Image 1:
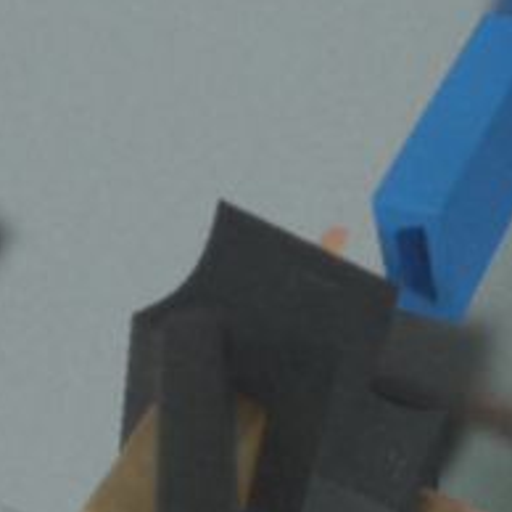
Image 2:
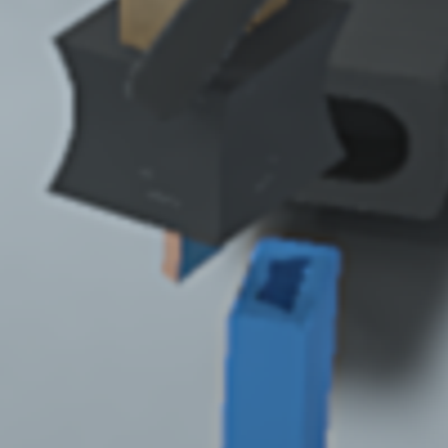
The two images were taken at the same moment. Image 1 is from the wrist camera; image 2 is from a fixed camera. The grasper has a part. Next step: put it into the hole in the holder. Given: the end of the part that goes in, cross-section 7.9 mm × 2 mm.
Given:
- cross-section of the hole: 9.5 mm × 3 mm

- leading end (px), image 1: (333, 251)
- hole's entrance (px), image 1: (414, 263)
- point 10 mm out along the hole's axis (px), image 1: (369, 346)
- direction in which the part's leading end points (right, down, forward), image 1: [0.49, -0.56, 0.67]
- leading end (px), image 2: (191, 264)
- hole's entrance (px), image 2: (283, 281)
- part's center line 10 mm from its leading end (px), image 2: (196, 157)
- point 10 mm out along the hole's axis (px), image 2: (289, 175)
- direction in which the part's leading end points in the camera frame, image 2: [-0.03, 0.88, 0.48]
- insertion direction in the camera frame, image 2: [-0.02, 0.86, 0.50]
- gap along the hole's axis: 0.5 mm
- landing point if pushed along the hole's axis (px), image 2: (191, 269)
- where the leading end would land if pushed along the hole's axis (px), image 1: (335, 247)
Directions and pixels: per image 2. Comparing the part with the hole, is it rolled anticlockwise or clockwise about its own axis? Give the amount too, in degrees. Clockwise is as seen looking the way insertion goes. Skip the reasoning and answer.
clockwise, 19°
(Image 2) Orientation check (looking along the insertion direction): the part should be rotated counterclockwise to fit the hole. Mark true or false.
True
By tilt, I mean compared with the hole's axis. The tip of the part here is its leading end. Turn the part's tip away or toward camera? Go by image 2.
away
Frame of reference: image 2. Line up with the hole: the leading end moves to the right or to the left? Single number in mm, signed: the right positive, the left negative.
7.6
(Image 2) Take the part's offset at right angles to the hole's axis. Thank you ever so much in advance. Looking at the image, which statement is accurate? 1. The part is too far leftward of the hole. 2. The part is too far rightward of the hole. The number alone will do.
1
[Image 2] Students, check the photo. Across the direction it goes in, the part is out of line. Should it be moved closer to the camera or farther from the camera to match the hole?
Closer
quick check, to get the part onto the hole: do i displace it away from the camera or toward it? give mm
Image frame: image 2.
toward the camera, 1.1 mm
